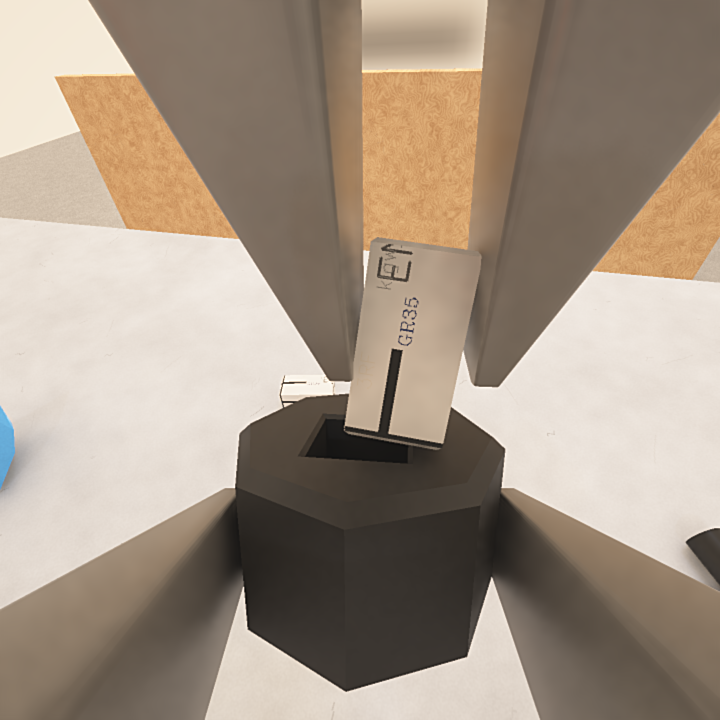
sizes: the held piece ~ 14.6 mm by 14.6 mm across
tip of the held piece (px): (393, 424)
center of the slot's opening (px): (361, 435)
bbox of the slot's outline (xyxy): [303, 415, 408, 461]
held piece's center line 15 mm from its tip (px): (408, 336)
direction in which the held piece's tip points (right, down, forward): [-0.14, 0.96, 0.25]
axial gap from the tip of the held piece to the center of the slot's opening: 2.1 mm
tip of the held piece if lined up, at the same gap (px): (361, 423)
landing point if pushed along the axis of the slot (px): (393, 435)
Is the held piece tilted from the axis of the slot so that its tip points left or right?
left
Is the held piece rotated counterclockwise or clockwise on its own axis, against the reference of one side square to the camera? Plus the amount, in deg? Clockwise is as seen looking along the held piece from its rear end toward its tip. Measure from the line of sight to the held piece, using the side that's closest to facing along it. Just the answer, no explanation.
1.9 degrees counterclockwise
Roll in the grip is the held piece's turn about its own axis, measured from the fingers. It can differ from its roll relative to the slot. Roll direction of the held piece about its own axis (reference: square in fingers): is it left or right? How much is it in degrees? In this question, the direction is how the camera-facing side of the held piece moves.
0.0 degrees
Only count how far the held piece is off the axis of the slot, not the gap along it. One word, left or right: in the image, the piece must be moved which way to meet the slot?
left
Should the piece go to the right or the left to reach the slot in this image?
The left
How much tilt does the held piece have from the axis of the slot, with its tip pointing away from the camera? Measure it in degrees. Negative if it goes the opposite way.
+0.2
